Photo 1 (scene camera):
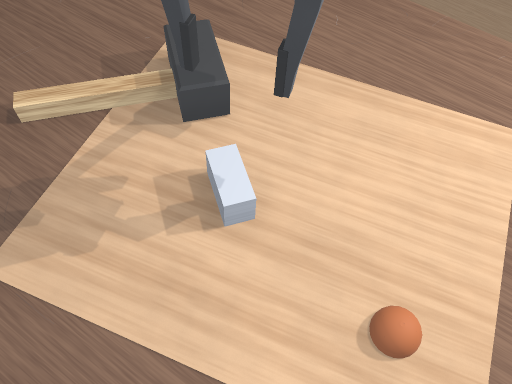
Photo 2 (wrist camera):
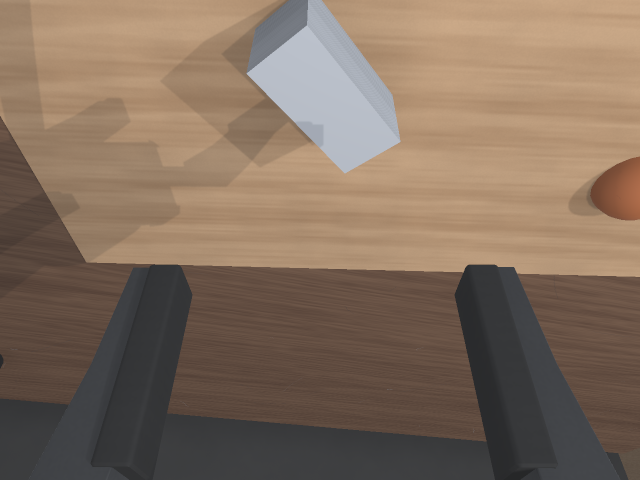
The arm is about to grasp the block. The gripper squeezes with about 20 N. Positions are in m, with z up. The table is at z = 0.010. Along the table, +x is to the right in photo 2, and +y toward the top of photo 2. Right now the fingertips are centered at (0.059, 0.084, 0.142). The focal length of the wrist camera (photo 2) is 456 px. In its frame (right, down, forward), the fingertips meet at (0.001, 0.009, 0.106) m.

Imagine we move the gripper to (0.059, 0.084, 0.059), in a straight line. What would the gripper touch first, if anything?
Nothing

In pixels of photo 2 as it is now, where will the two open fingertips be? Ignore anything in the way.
(232, 84) and (413, 84)

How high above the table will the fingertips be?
0.049 m
